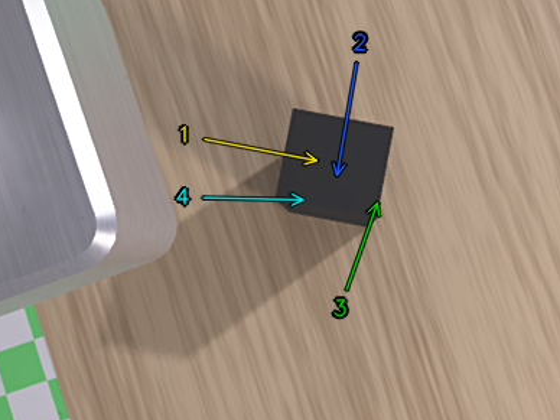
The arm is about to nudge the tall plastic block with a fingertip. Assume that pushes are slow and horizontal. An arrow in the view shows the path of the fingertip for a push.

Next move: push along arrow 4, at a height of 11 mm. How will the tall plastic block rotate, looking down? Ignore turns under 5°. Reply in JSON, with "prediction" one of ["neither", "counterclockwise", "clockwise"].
{"prediction": "counterclockwise"}
